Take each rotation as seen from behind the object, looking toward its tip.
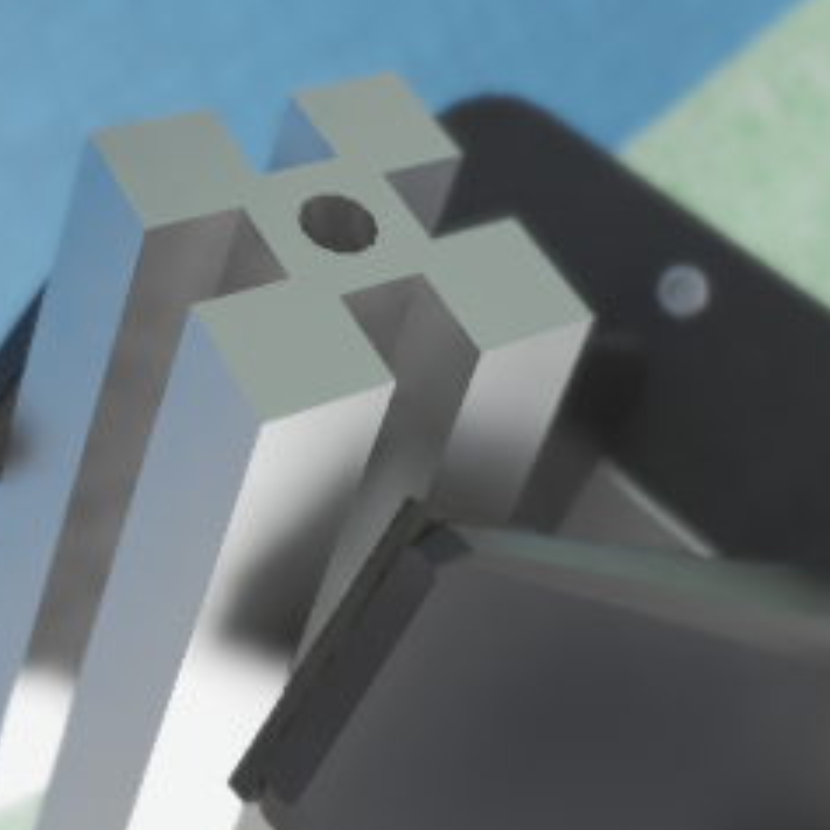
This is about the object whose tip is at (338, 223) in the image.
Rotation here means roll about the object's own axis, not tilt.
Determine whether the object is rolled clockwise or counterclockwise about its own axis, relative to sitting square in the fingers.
counterclockwise
